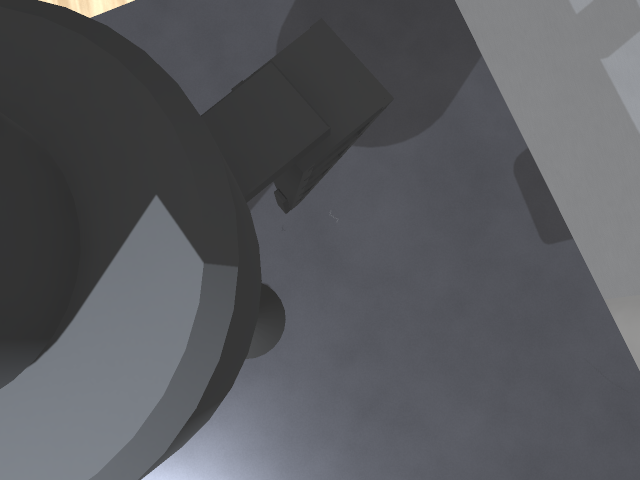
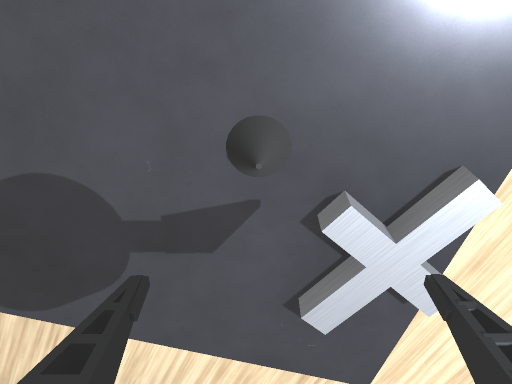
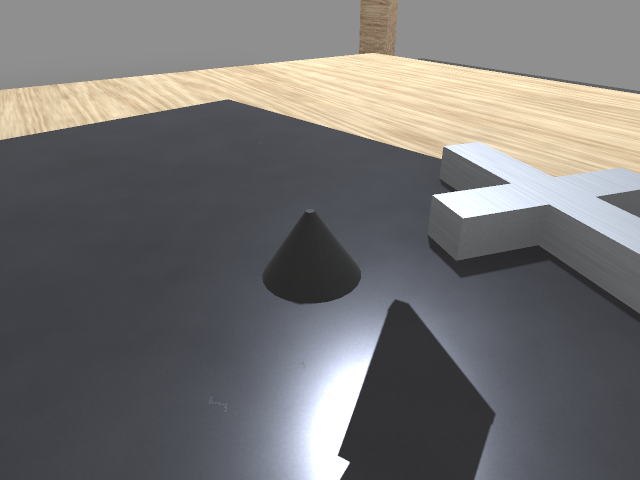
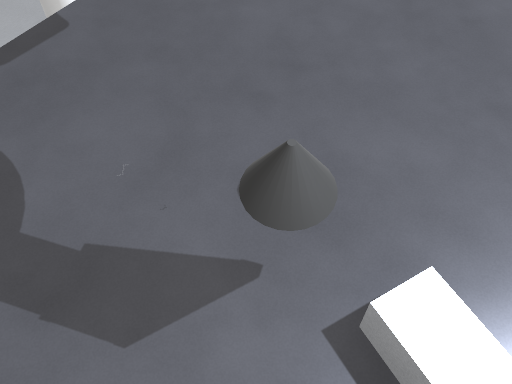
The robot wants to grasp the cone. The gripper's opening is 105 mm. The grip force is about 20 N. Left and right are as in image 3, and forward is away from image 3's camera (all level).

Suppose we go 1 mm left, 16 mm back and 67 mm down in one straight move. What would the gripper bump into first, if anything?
Nothing
